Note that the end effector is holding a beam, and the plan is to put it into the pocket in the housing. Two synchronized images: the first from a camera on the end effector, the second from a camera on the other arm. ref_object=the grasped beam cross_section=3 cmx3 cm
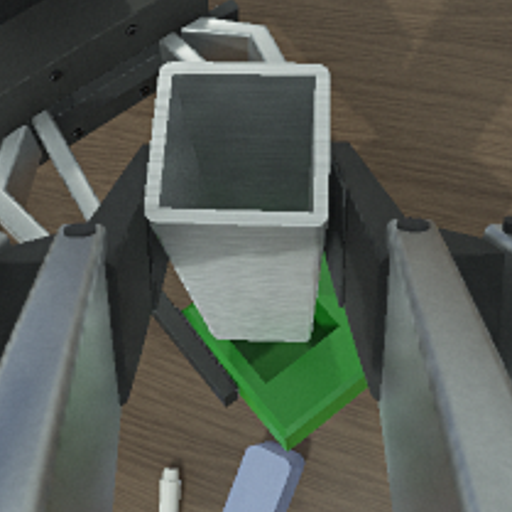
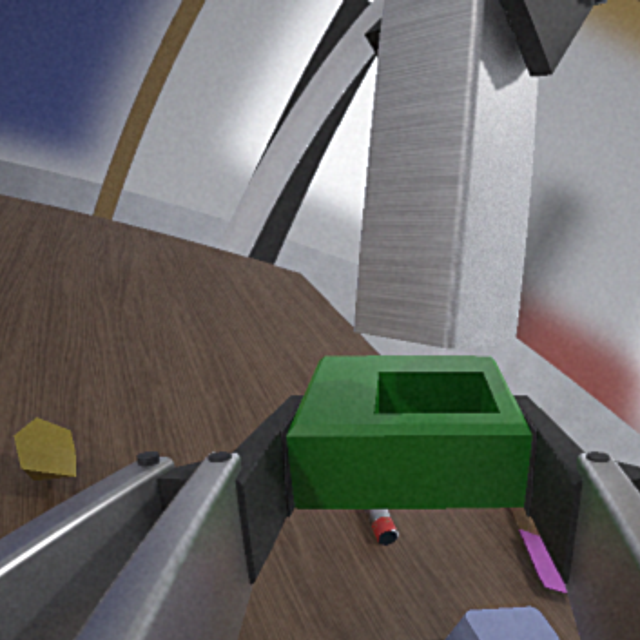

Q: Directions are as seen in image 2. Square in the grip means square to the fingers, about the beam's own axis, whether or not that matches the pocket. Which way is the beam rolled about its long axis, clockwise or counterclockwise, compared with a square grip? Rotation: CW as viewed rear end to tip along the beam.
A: clockwise
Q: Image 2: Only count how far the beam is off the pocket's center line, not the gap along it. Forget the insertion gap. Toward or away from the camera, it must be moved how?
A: Away from the camera
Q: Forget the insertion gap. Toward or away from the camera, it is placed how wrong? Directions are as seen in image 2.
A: Too much toward the camera
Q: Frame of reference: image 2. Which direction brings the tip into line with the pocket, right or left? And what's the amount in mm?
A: left, 0.2 mm
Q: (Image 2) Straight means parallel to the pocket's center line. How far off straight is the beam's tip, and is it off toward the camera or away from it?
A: 9°, toward the camera
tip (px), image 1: (263, 292)
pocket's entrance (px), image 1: (273, 320)
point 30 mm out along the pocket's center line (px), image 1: (267, 281)
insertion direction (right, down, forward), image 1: [0.06, 0.52, 0.85]
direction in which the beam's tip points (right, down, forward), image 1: [0.03, 0.36, 0.93]
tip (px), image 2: (436, 337)
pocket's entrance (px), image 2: (434, 390)
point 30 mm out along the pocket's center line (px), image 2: (436, 277)
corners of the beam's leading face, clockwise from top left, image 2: (349, 331), (425, 328), (518, 344), (450, 349)
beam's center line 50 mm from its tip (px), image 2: (453, 138)
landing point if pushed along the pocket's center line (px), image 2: (434, 395)
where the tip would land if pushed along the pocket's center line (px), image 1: (266, 311)
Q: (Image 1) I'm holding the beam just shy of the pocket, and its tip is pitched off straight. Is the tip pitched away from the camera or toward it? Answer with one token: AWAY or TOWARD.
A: AWAY
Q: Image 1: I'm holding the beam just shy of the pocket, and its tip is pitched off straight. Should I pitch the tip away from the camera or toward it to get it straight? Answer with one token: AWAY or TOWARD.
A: TOWARD
